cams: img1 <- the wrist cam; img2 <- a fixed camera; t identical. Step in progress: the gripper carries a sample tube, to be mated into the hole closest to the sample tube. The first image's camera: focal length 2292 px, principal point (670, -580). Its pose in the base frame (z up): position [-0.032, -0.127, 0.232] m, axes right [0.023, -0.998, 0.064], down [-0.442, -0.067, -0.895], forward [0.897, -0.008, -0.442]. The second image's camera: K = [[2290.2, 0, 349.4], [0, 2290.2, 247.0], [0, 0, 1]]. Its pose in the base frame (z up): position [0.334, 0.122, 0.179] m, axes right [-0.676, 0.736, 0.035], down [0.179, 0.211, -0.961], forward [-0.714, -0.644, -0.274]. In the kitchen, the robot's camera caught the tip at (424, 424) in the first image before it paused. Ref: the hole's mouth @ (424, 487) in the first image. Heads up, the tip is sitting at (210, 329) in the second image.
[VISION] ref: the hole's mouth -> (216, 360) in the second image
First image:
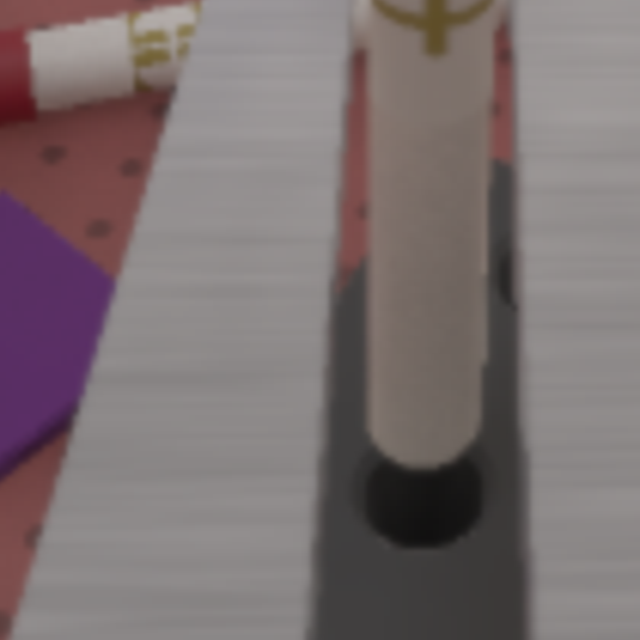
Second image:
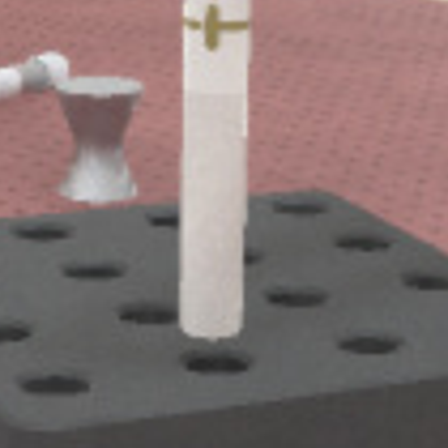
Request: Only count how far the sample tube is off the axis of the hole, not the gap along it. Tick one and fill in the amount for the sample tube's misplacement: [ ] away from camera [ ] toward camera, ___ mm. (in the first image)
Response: Away from camera, 1.7 mm
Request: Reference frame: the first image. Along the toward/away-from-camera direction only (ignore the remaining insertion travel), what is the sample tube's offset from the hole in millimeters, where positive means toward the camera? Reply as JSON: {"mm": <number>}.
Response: {"mm": -1.7}
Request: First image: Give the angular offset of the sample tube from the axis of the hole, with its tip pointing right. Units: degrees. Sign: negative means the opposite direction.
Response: 0.1
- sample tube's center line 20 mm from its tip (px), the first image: (427, 248)
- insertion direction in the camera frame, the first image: [-0.06, 0.89, 0.44]
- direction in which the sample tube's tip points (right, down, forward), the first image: [-0.06, 0.90, 0.44]
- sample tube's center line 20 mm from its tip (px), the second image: (213, 202)
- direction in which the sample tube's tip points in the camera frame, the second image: [-0.04, 0.96, 0.28]
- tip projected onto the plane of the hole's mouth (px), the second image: (209, 363)
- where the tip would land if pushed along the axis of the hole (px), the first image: (423, 469)
